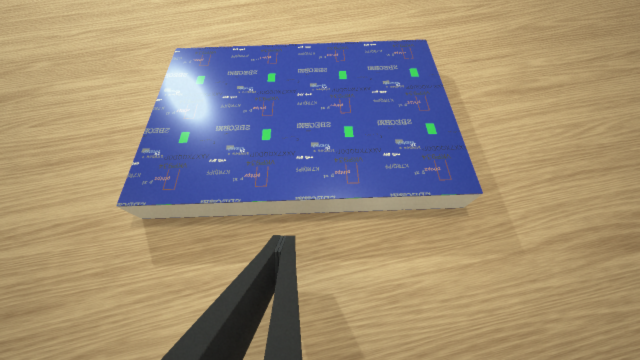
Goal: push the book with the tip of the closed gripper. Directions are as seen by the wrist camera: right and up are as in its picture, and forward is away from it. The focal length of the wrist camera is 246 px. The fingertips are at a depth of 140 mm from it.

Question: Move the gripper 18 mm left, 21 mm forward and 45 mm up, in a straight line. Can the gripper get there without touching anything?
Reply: No.

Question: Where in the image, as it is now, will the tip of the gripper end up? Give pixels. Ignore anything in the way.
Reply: (261, 175)

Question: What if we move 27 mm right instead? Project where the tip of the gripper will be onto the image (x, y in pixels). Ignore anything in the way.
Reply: (331, 252)
